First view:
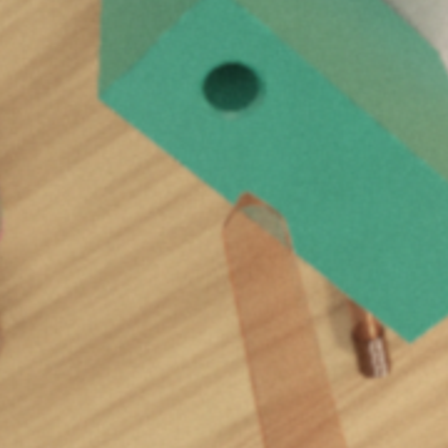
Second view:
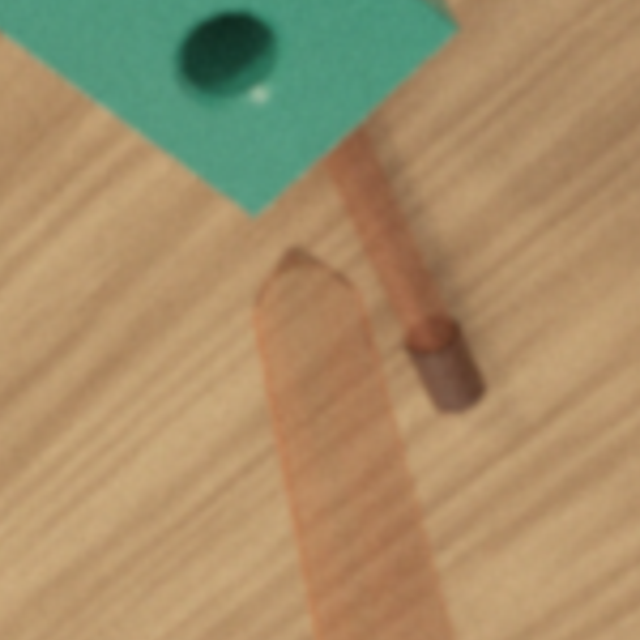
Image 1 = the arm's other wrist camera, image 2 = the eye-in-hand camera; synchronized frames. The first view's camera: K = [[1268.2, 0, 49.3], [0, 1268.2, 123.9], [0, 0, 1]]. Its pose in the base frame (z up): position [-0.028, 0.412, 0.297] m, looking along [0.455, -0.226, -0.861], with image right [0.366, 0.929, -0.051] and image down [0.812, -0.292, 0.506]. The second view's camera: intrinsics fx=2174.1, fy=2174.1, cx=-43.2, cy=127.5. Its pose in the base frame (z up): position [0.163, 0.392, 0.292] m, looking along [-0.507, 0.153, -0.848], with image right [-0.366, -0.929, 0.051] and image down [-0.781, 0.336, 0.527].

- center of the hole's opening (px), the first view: (231, 90)
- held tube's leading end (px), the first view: (246, 198)
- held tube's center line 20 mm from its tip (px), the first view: (269, 296)
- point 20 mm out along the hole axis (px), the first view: (242, 161)
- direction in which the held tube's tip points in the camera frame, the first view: [0.00, -0.52, 0.86]
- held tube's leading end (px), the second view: (294, 255)
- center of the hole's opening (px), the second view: (231, 60)
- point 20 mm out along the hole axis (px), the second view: (271, 187)
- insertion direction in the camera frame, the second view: [-0.05, -0.53, 0.85]
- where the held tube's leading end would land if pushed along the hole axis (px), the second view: (233, 61)
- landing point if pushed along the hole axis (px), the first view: (230, 89)

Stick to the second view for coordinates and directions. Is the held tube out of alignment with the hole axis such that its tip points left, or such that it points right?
right

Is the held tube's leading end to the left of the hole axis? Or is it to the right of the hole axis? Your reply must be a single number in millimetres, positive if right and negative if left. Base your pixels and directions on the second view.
0.1

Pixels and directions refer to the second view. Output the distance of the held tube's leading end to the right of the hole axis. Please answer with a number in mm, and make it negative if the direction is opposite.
0.1

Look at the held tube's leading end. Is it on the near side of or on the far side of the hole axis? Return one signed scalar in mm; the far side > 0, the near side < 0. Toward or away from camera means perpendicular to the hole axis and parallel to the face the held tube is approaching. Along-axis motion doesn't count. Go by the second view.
0.2

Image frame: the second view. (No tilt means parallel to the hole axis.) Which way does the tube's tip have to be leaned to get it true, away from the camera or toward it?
Toward

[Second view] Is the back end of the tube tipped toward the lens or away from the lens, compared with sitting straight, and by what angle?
Toward the lens, 2°
